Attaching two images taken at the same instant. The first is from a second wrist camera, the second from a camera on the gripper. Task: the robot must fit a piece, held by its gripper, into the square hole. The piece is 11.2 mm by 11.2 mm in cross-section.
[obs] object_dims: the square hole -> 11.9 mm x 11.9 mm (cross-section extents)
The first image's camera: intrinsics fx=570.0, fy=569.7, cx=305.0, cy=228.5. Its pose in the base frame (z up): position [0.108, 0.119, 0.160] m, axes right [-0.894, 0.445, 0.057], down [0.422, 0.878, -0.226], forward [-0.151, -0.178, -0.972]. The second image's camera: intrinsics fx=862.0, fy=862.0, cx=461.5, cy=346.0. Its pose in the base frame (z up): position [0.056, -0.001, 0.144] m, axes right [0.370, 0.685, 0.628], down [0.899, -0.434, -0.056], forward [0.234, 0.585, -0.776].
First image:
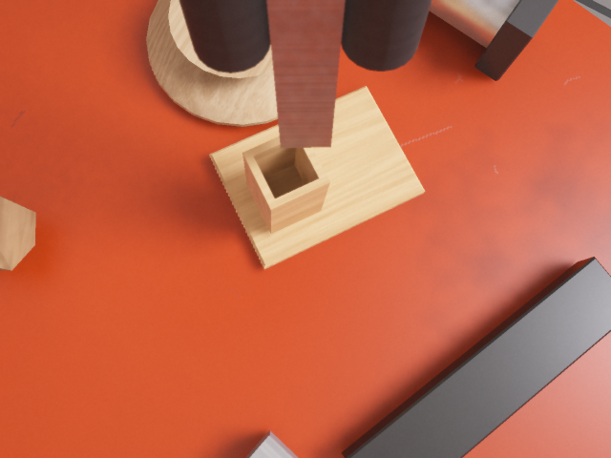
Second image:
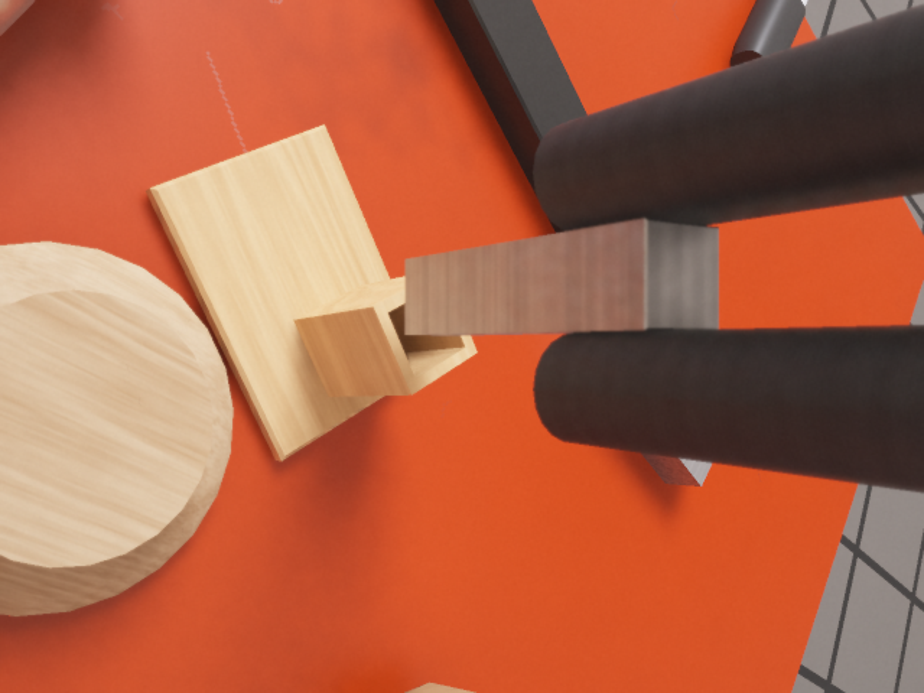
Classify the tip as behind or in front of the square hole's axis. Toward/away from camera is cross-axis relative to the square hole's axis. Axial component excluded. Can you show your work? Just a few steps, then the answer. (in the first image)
The first image: tip at (305, 125), square hole at (286, 167)
The second image: tip at (436, 298), square hole at (427, 330)
Let g be the gap along the axis, d the offset away from the first image's camera, and s the offset to the right in the first image
s ≈ 3.4 mm
In the first image it looks 9.6 mm out along the axis: 0.33 g + 0.94 d - 0.03 s = 9.6
In the second image it looks 1.8 mm out along the axis: 0.6 g - 0.78 d + 0.17 s = 1.8
Solving: g = 10.6 mm, d = 6.6 mm
Final answer: behind

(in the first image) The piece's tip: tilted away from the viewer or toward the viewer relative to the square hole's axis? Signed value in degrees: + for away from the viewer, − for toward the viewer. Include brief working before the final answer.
Tip at (305, 125)
30 mm back along its center line: (305, 41)
If it were straight, that would be at (315, 55)
The difference has a component of 13.4 px away from the viewer
At about 5.17 px/mm, that's 13.4 / 5.17 = 2.6 mm
Its back end leans asin(2.6 / 30) = 5° that way, so its tip points toward the viewer
Final answer: -5

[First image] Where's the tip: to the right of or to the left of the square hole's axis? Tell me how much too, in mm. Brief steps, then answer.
Tip at (305, 125), square hole at (286, 167)
Gap along the axis ≈ 10.7 mm
Pushed straight in, it lands at (302, 143)
Its miss has a component of 13.9 px to the right
Scale that way ≈ 4.15 px/mm
Offset = 13.9 / 4.15 = 3.3 mm
Final answer: 3.3 mm right

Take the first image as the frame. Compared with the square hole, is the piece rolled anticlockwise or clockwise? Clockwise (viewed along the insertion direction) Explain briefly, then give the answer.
Across its tip, its midline runs from (280, 125) to (330, 125)
Matched to the square hole, that would run from (283, 135) to (327, 115)
So it's rolled about 26° clockwise
Final answer: clockwise

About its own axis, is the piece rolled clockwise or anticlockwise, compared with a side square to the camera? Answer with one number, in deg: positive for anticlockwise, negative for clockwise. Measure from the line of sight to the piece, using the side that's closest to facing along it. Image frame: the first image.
1

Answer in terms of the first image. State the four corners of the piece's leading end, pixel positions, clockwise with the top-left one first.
(280, 103), (329, 103), (331, 147), (280, 148)

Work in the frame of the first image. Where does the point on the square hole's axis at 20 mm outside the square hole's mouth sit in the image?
(288, 135)

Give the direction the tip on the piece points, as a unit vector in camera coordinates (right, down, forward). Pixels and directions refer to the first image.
[0.00, 0.32, 0.95]

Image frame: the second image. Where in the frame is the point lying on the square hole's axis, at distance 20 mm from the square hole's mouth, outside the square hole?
(508, 321)

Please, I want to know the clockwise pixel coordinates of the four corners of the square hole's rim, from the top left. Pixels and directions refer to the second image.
(387, 312), (439, 283), (465, 347), (415, 378)

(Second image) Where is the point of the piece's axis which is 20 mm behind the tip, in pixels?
(516, 291)

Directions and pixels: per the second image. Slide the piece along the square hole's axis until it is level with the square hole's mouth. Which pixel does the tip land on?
(396, 304)
